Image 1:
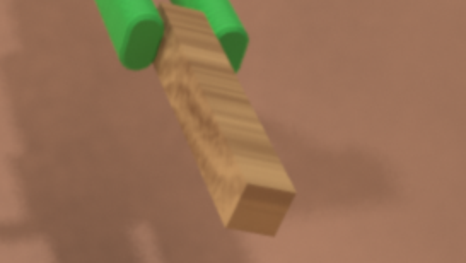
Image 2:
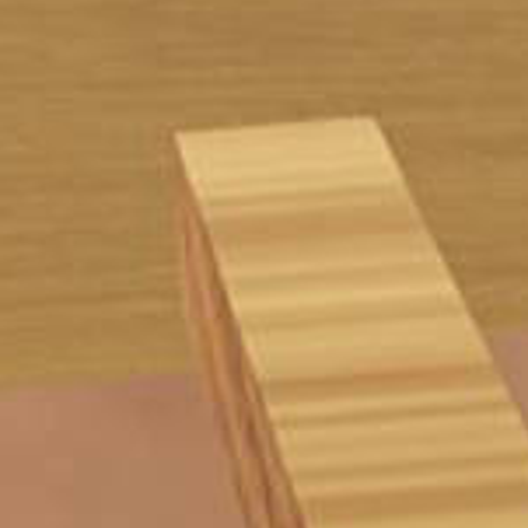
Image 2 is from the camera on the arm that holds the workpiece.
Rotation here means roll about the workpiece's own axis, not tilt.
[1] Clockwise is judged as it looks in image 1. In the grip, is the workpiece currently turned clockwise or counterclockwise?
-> Clockwise

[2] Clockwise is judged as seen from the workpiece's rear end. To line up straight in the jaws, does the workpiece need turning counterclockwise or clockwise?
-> Clockwise
